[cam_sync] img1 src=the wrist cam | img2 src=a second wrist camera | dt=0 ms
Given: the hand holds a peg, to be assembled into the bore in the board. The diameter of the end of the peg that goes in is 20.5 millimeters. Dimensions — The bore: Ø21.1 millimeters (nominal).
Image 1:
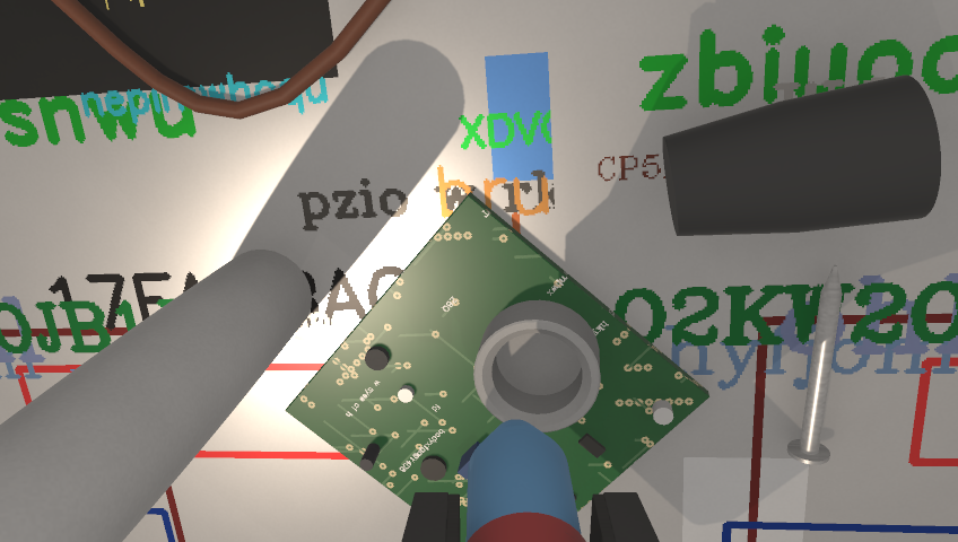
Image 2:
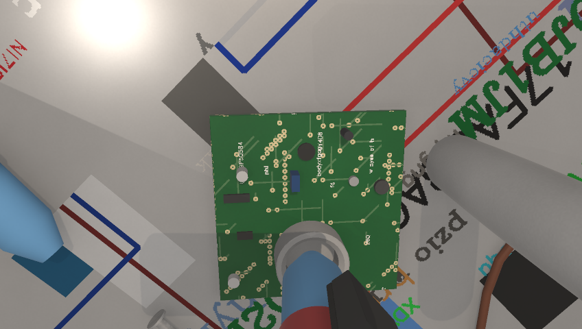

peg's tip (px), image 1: [515, 438]
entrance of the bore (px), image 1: [536, 378]
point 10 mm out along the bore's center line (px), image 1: [533, 400]
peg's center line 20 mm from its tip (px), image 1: [520, 495]
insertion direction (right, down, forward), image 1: [0.13, -0.34, 0.93]
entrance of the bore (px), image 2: [313, 267]
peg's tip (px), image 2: [311, 262]
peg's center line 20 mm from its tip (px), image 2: [314, 296]
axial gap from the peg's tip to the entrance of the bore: 13 mm
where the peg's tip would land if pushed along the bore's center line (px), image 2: [306, 247]
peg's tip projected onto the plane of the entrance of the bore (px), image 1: [520, 409]
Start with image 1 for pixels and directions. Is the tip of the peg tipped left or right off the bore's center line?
left
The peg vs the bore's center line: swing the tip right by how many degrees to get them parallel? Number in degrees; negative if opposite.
+8
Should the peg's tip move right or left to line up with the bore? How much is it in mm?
3 mm right
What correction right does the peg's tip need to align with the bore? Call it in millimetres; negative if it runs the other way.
+3
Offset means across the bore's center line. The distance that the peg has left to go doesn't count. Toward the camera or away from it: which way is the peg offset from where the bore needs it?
Away
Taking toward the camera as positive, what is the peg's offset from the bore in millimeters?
-9 mm
